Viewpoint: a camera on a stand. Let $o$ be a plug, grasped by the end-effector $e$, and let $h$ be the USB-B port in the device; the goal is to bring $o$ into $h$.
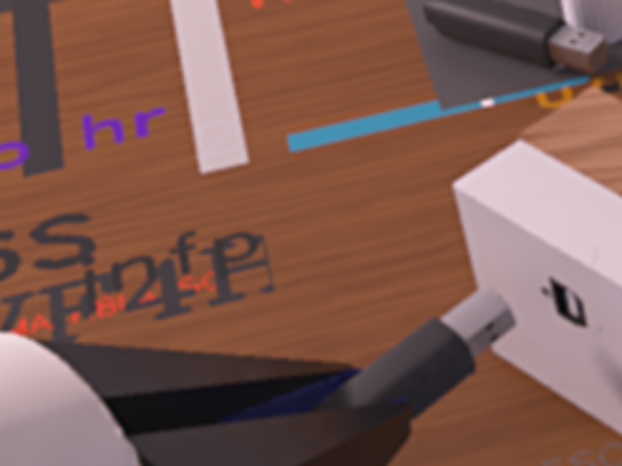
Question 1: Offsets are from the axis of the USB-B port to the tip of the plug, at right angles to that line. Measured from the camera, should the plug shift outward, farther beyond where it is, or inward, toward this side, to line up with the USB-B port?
Inward
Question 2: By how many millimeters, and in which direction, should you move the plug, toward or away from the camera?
6.8 mm toward the camera
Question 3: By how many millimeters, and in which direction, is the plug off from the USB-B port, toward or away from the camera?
6.8 mm away from the camera
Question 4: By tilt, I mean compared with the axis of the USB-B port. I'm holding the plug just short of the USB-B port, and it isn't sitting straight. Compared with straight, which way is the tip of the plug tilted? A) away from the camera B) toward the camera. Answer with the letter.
B
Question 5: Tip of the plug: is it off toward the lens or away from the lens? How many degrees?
Toward the lens, 6°
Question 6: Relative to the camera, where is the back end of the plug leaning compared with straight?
Away from the camera
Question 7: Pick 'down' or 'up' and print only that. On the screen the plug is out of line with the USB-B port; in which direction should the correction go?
down
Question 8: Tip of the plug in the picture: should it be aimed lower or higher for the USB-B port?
lower
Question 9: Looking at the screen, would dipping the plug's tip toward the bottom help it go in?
Yes
